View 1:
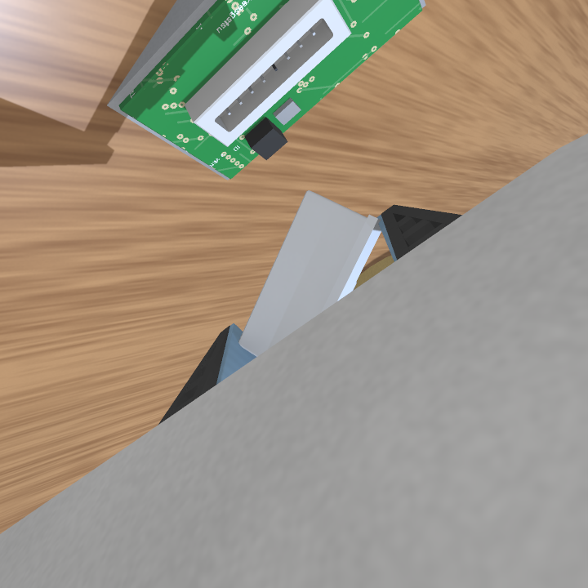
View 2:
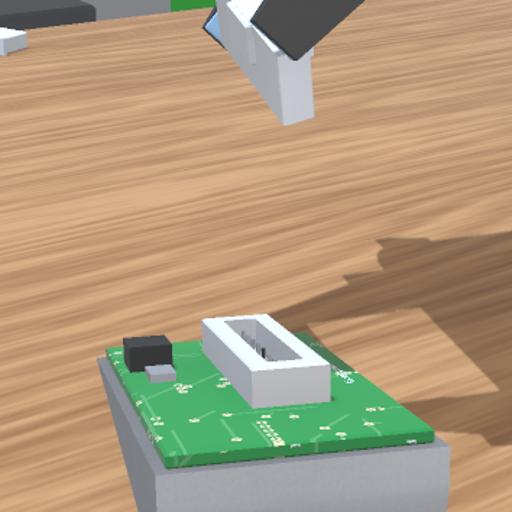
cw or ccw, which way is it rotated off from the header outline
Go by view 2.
ccw
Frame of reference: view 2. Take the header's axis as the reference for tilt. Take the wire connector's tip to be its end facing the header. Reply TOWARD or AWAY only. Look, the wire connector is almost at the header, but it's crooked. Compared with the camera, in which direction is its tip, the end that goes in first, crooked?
AWAY
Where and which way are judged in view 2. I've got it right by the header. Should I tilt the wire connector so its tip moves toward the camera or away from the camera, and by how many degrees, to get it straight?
Tip toward the camera, 31°
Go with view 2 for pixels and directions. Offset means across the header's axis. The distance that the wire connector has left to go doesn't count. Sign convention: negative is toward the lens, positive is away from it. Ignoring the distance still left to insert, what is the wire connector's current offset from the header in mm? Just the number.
22
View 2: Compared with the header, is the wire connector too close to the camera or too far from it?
Too far
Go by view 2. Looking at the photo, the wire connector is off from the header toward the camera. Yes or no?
No
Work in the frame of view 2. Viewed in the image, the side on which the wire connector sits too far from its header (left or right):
Right
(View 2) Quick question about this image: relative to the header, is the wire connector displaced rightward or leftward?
It's displaced rightward.
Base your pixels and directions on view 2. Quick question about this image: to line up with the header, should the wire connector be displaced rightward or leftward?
It should be displaced leftward.
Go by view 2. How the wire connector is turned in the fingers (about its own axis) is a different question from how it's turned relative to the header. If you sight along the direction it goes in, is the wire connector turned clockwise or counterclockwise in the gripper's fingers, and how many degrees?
Counterclockwise, 2 degrees
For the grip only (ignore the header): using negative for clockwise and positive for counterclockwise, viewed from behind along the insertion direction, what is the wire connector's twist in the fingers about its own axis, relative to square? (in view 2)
2°
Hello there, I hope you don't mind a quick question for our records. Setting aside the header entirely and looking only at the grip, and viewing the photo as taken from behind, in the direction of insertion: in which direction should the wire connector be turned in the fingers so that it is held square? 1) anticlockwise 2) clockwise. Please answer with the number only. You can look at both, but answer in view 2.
2
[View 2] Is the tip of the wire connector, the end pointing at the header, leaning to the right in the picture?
Yes
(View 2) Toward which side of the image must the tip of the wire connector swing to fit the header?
Left
